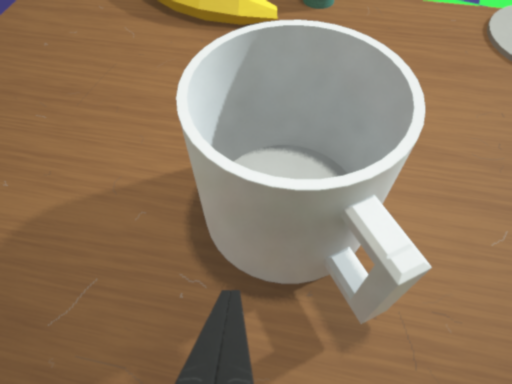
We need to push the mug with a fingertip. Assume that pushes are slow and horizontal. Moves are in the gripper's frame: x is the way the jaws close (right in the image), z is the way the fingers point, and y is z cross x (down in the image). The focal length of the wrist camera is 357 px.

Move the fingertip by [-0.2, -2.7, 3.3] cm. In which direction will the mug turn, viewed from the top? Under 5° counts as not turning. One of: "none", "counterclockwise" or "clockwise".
clockwise

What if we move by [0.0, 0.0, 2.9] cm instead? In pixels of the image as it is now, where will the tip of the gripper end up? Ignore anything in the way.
[238, 257]

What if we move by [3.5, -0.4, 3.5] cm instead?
[324, 243]

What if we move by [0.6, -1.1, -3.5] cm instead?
[242, 353]

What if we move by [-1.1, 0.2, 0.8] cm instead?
[200, 289]

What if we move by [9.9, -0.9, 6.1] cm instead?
[454, 211]
